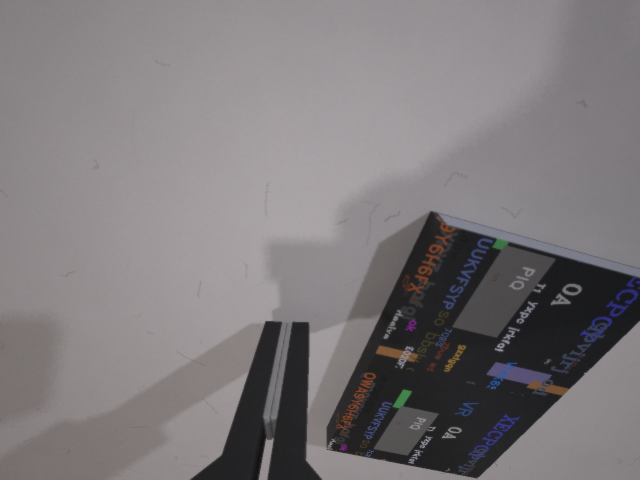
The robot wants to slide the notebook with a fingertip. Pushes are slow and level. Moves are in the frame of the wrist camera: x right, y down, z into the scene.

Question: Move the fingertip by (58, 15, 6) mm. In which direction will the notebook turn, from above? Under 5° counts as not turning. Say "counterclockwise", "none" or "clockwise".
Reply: none

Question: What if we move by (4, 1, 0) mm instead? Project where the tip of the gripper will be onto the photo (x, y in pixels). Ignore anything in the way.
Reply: (296, 335)

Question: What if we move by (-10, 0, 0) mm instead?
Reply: (263, 332)
